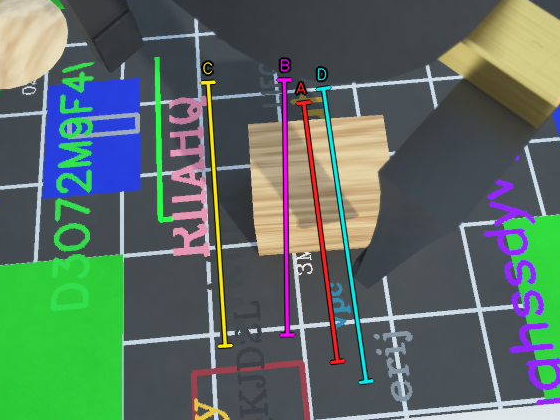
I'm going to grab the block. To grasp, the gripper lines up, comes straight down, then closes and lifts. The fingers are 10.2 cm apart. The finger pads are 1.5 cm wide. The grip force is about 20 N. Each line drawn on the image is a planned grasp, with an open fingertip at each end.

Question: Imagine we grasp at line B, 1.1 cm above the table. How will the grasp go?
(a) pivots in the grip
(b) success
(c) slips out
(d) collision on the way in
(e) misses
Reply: b
